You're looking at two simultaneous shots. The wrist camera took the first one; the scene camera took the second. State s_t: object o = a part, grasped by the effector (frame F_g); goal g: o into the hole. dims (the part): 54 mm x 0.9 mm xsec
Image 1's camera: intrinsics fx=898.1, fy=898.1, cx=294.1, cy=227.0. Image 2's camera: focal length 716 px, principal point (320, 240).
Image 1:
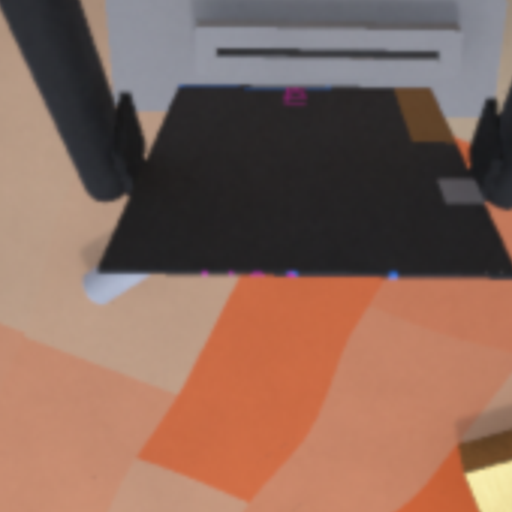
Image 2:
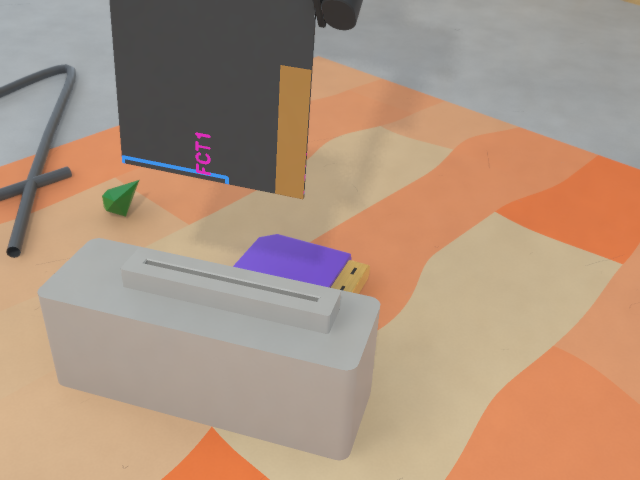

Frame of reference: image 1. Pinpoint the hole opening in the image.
(327, 53)
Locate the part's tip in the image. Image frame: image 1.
(305, 87)
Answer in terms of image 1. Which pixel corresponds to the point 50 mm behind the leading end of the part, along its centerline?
(306, 172)
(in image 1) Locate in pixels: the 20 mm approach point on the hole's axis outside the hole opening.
(329, 80)
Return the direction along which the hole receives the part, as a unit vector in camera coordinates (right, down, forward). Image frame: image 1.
[0.02, -0.48, 0.88]
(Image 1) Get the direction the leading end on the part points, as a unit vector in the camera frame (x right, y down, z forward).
[0.01, -0.42, 0.91]
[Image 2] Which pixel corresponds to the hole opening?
(229, 279)
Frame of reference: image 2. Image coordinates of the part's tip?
(210, 180)
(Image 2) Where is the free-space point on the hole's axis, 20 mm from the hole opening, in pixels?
(226, 222)
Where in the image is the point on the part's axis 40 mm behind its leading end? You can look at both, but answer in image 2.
(209, 35)
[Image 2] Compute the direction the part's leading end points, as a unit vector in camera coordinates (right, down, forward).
[-0.07, 0.86, 0.51]
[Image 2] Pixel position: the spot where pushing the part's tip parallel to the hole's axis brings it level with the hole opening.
(215, 271)
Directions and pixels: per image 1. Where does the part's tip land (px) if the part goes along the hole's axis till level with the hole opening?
(306, 44)
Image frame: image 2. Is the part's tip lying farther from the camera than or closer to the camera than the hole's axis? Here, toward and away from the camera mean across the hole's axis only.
farther
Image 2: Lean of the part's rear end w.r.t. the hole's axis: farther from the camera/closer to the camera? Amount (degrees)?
farther, 3°
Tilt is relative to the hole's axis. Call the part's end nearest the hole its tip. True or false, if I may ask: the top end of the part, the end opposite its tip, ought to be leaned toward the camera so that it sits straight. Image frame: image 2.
True
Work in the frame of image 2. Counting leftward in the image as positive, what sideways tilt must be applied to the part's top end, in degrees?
2°
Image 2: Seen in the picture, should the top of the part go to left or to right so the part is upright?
left
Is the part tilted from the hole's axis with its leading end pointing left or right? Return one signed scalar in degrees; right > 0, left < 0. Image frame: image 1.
-1
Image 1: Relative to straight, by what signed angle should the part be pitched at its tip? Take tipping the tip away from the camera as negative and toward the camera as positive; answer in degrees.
+4°
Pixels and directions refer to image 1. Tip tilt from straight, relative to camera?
4° away from the camera.
